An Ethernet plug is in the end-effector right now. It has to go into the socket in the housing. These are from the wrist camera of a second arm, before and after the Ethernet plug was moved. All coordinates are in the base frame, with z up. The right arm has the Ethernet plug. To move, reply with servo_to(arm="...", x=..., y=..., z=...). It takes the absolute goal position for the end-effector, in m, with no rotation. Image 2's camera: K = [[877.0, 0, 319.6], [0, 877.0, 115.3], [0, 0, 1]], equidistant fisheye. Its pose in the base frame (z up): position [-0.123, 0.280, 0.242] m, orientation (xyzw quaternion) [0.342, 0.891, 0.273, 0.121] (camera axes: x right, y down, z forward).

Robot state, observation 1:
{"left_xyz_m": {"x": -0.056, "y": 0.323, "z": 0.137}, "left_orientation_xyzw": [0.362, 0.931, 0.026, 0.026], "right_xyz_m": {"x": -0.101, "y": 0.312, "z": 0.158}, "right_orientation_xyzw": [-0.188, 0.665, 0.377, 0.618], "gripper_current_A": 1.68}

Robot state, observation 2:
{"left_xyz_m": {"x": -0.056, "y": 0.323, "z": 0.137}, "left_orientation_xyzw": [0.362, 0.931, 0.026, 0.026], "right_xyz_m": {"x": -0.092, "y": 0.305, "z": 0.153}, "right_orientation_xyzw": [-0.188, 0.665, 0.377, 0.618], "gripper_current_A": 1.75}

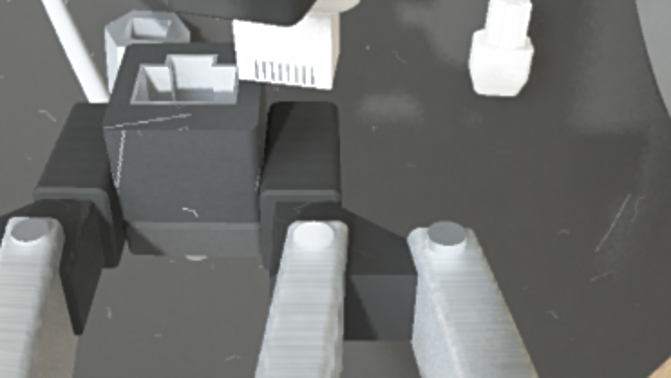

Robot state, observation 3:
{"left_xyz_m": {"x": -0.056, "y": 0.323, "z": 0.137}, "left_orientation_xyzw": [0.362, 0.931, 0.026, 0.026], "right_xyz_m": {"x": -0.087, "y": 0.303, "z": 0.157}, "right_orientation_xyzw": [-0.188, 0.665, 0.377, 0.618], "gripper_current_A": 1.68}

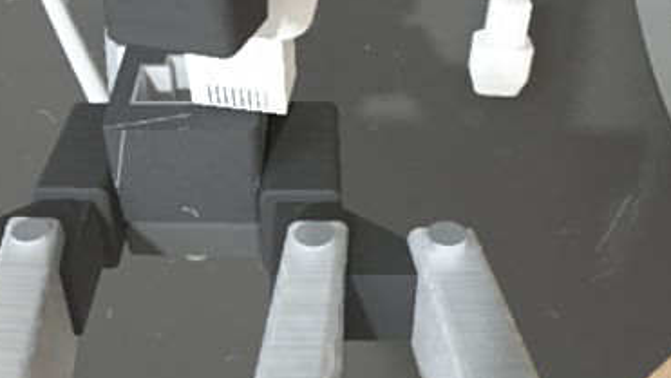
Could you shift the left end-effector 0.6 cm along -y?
servo_to(arm="left", x=-0.056, y=0.317, z=0.137)
